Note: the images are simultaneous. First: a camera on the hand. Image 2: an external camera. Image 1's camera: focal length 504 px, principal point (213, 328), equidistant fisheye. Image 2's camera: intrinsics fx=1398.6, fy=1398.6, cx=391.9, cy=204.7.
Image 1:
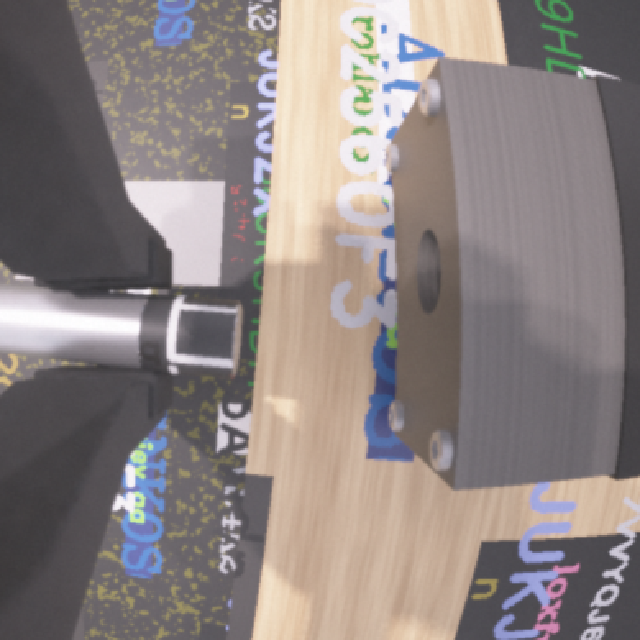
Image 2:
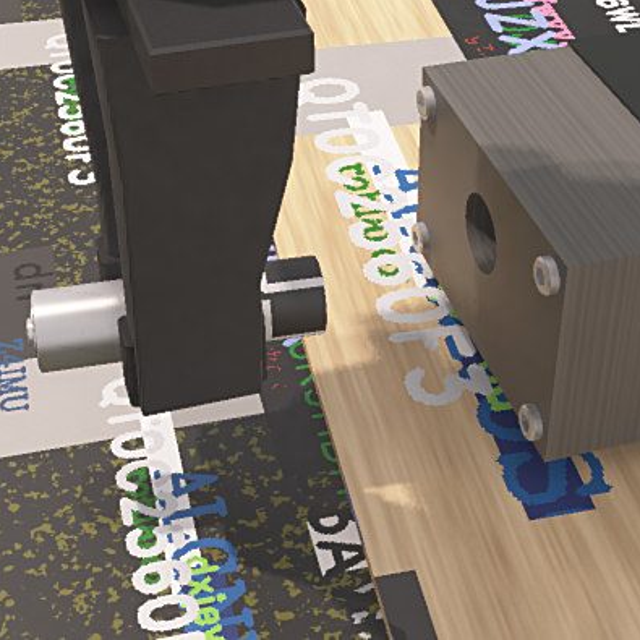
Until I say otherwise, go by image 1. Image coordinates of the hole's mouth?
(428, 271)

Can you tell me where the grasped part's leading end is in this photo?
(237, 340)

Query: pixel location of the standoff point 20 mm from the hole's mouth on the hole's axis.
(325, 270)

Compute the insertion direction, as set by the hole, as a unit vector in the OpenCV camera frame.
[0.99, 0.00, -0.13]

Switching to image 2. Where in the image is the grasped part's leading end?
(320, 294)

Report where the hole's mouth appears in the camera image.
(480, 233)

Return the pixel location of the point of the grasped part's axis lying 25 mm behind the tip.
(180, 312)

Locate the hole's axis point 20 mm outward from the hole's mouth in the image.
(383, 251)

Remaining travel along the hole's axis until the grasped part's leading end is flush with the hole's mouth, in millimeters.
36.3 mm

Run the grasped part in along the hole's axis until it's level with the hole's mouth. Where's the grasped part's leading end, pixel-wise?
(506, 259)

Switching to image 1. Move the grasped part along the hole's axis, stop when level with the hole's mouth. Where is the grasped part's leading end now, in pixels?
(433, 339)

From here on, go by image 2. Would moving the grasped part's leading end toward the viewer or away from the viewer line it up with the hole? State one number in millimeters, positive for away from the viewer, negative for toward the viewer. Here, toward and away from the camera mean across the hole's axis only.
11.9

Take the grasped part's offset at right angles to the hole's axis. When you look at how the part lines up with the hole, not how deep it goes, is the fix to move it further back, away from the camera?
Yes

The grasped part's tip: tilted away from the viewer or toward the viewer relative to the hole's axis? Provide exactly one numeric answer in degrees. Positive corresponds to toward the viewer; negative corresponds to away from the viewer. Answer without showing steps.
3.9

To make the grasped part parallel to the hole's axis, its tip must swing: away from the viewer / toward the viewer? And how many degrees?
3.9° away

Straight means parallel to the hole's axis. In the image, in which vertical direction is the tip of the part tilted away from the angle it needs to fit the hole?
Down

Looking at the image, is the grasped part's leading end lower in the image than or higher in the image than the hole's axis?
lower

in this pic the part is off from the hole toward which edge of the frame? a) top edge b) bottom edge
b

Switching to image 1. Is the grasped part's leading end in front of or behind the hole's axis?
in front
